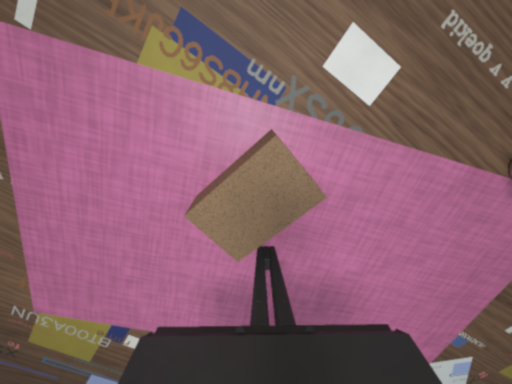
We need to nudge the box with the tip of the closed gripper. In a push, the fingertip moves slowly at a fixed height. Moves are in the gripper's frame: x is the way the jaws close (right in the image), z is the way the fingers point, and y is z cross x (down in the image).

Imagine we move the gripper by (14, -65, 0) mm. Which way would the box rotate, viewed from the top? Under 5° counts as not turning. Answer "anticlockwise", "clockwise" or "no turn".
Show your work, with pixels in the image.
The push goes from (265, 250) to (287, 177).
In the image, it goes mostly up.
The center of mass is at (254, 196). Projected to the push's height, it's at (254, 190).
The push's line passes right of the center of mass.
Pushing up, right of the center of mass, turns it counterclockwise.
Answer: anticlockwise

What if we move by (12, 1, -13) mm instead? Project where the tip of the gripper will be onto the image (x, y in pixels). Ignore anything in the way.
(282, 261)

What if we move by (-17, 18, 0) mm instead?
(246, 267)

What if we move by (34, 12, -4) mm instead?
(305, 264)

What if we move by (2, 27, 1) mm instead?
(267, 274)
